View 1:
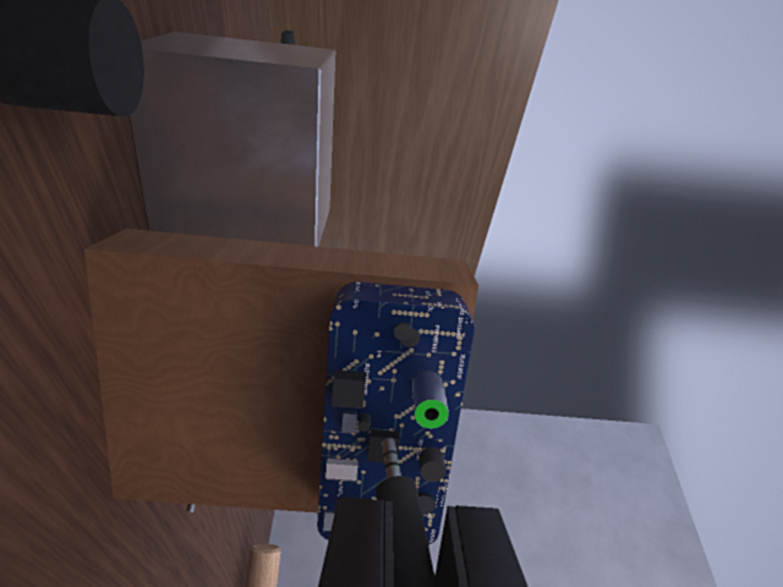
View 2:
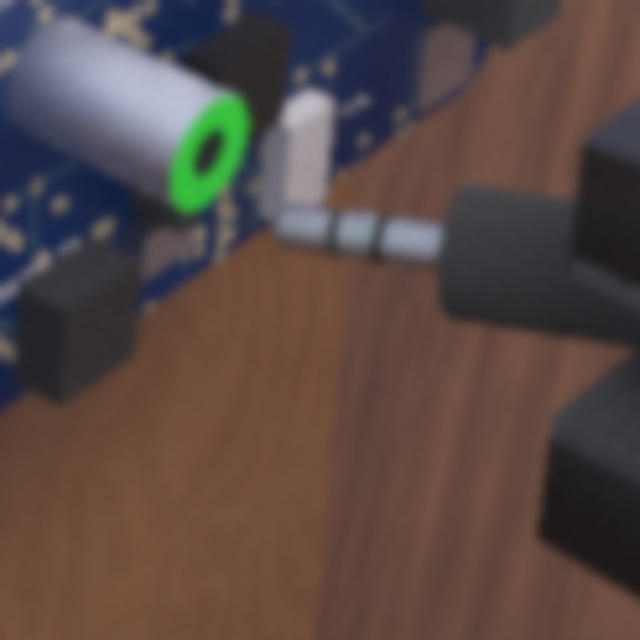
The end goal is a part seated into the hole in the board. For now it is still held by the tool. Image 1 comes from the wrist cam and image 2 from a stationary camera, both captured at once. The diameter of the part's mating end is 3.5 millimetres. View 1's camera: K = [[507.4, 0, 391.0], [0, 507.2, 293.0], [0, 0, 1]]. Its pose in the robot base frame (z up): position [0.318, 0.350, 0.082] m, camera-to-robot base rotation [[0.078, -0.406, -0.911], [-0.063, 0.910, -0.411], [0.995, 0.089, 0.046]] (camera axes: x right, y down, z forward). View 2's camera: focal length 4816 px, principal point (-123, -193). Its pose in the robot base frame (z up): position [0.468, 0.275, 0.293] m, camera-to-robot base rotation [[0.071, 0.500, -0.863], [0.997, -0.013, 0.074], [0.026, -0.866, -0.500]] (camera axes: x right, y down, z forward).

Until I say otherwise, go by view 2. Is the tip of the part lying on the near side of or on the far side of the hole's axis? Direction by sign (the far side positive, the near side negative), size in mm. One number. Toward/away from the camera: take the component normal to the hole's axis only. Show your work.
View 2: tip at (280, 224), hole at (208, 153)
View 1: tip at (388, 440), hole at (431, 414)
Let g be the gap along the axis, d the offset away from view 2's camera, and s the offset downward in view 2
s ≈ 2.4 mm
In view 2 it looks 7.0 mm out along the axis: 0.88 g + 0.48 d = 7.0
In view 1 it looks -12.4 mm across the axis (right is positive): -0.81 d - 0.59 s = -12.4
Solving: g = 0.6 mm, d = 13.6 mm
Answer: 13.6
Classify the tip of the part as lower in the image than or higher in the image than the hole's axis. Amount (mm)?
2.4 mm lower
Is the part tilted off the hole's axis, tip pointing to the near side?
yes
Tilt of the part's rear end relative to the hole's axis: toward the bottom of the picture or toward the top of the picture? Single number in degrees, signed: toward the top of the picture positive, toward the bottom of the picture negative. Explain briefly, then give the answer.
Tip at (280, 224)
20 mm back along its center line: (539, 263)
If it were straight, that would be at (505, 335)
The difference has a component of 79.7 px toward the top of the picture
At about 14.04 px/mm, that's 79.7 / 14.04 = 5.7 mm
Its rear end leans asin(5.7 / 20) = 17° that way, so its tip points toward the bottom of the picture
Answer: 17
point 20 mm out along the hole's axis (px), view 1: (439, 465)
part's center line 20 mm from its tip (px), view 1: (399, 511)
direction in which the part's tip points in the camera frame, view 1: [-0.14, -0.59, 0.80]
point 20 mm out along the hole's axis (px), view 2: (438, 265)
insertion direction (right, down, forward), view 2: [-0.75, -0.35, 0.56]
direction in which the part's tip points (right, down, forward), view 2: [-0.89, -0.10, 0.45]
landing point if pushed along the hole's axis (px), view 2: (274, 222)
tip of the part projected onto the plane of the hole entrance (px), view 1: (388, 439)
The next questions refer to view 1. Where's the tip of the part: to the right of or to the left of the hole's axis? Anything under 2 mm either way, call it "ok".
left
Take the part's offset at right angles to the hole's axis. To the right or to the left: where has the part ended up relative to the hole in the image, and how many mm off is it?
To the left, 11.9 mm
